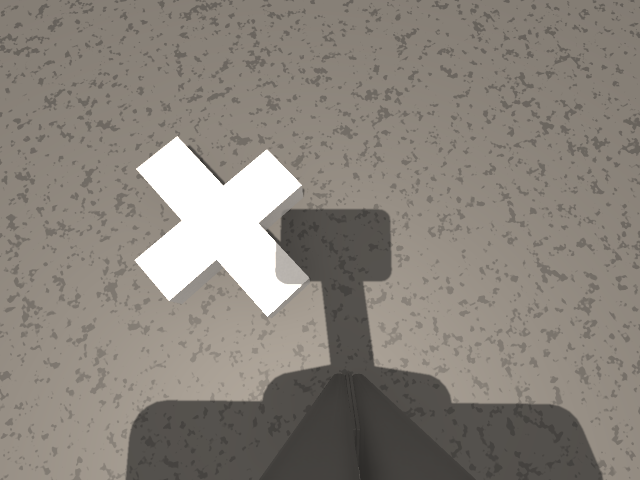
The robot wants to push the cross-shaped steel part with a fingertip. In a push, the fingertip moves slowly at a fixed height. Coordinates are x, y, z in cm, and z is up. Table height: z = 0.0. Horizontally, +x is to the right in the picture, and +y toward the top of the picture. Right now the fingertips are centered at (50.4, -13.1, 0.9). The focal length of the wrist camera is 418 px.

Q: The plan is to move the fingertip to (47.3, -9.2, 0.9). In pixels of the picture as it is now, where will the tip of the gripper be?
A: (256, 267)

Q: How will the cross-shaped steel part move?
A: It slides along with almost no turn.
